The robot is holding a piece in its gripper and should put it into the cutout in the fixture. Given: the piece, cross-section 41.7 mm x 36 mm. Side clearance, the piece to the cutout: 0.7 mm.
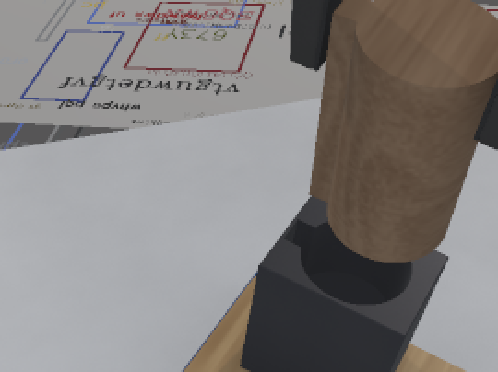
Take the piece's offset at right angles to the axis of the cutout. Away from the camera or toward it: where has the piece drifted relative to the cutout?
Toward it

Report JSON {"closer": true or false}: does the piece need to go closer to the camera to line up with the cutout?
{"closer": false}

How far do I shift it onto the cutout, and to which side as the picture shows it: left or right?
4.6 mm to the left

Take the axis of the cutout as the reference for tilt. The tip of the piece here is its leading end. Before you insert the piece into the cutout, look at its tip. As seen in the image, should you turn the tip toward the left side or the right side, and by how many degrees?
The left side, 4 degrees

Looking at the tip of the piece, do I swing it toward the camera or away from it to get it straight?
Toward
